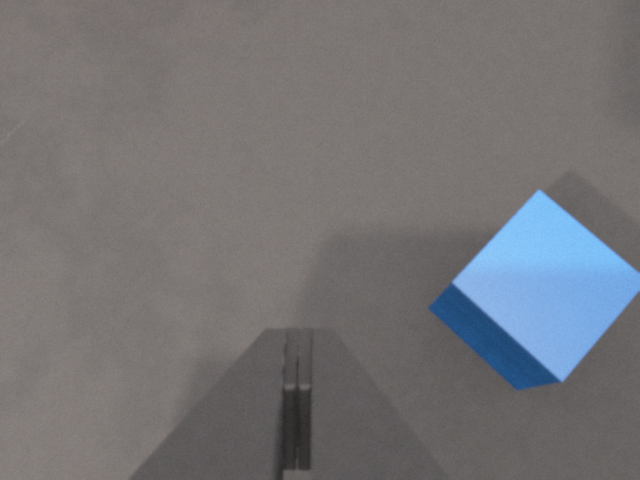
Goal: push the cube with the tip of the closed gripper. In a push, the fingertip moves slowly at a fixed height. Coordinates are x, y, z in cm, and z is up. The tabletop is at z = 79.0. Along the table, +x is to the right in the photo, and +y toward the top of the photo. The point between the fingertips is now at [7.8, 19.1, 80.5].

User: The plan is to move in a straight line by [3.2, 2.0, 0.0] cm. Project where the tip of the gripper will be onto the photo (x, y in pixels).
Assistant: [477, 251]

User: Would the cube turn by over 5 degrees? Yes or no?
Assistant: Yes
